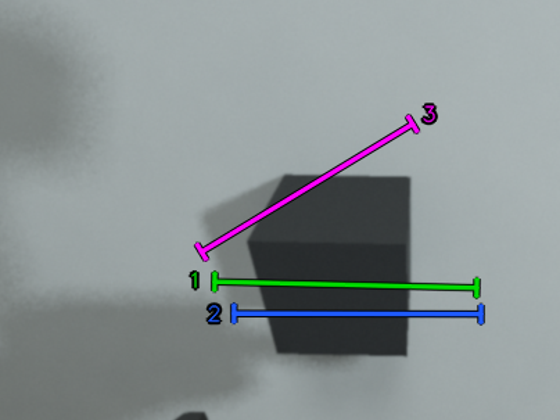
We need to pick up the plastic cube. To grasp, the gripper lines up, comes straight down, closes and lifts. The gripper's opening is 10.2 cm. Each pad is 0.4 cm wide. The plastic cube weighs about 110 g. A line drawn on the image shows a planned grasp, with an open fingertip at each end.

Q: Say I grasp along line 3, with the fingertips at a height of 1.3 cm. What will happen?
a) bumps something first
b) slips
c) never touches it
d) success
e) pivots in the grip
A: b
